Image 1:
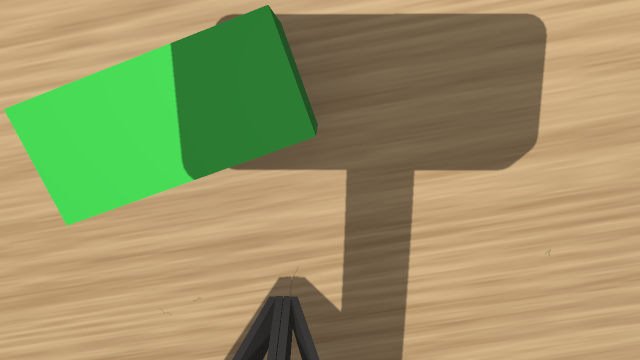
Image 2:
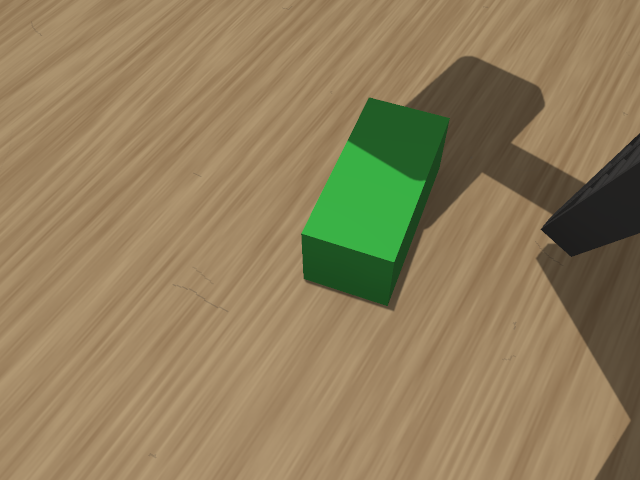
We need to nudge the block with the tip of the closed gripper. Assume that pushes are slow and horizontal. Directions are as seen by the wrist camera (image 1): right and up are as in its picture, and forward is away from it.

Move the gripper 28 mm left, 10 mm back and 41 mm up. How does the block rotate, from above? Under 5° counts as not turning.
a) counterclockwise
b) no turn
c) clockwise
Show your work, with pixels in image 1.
The push goes from (284, 312) to (162, 151).
In image 1, it goes mostly up.
The center of mass is at (180, 118).
The push's line passes left of the center of mass.
Pushing up, left of the center of mass, turns it clockwise.
Answer: c

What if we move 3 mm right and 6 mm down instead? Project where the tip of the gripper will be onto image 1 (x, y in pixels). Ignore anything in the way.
(295, 336)
